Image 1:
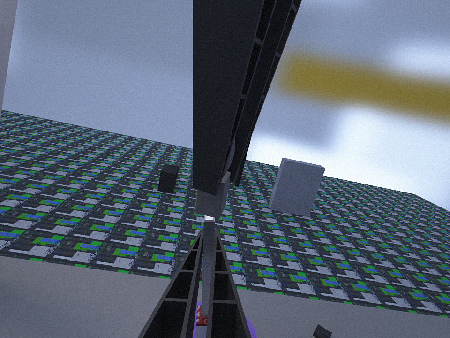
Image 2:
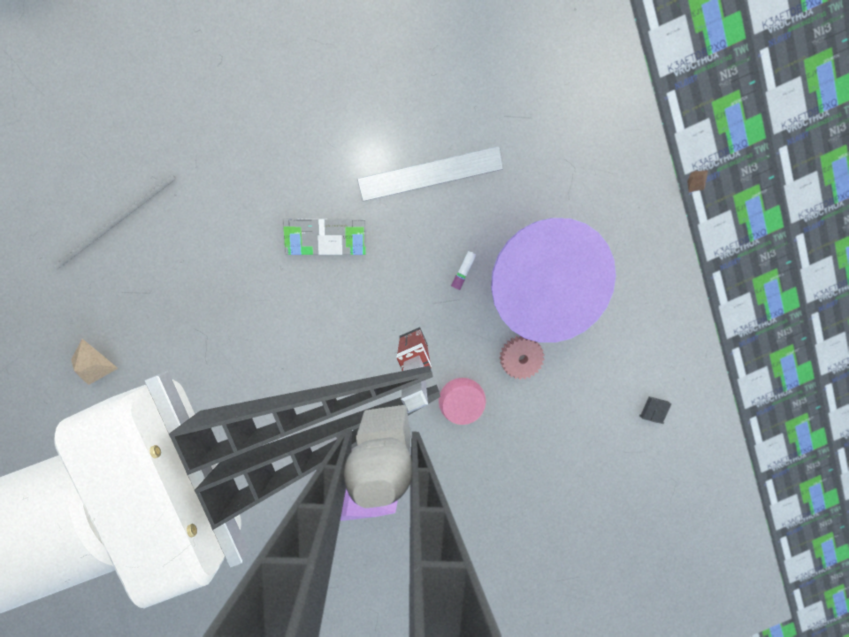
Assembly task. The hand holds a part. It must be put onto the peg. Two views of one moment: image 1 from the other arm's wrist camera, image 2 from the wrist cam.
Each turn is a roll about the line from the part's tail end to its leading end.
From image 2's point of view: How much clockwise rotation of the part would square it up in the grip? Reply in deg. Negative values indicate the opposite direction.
12
